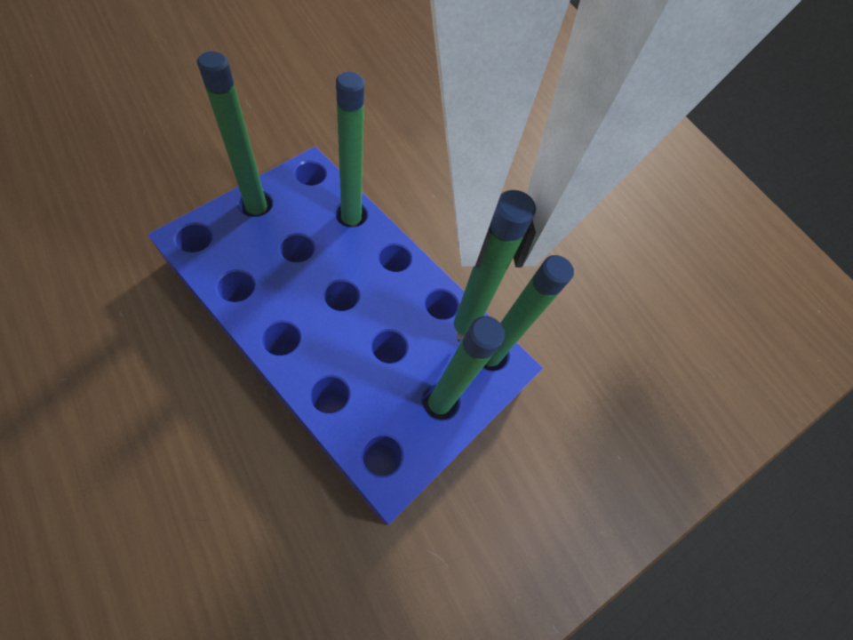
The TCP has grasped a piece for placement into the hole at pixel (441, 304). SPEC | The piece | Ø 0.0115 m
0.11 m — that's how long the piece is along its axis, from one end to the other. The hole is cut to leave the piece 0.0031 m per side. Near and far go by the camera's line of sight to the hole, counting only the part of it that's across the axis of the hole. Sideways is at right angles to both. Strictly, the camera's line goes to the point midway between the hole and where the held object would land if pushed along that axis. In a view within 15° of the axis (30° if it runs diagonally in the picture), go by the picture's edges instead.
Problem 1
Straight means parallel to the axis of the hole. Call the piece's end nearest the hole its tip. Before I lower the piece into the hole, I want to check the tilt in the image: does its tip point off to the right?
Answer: Yes
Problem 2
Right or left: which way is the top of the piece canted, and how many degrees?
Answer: Left, 2 degrees
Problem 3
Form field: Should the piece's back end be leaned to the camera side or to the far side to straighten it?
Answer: The back end should be leaned 3° to the far side.
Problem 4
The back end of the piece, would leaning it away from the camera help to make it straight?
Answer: Yes
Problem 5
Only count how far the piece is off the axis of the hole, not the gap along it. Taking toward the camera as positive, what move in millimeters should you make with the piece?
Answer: -17.8 mm
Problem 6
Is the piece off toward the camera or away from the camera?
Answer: toward the camera
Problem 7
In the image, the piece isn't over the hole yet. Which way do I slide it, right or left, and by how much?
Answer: Left, 16.0 mm
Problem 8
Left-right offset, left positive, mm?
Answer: -16.0 mm
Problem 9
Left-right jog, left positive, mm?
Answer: 16.0 mm
